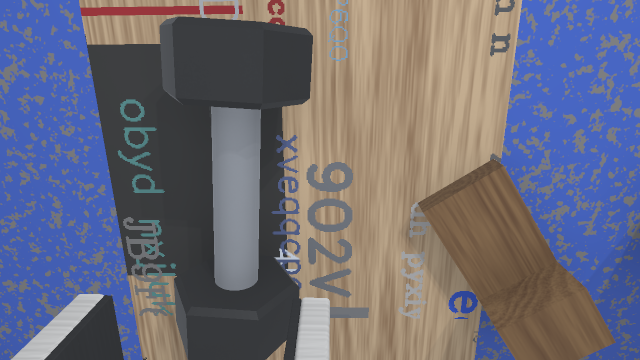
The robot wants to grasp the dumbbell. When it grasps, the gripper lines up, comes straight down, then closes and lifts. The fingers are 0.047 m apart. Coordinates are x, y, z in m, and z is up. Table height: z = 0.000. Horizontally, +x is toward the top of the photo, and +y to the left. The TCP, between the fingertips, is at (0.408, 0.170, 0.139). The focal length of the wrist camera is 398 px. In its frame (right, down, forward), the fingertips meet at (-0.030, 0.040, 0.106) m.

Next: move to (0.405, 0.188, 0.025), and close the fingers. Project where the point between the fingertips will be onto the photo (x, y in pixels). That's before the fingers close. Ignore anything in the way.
(237, 195)

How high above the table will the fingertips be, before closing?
0.025 m

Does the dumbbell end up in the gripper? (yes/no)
yes
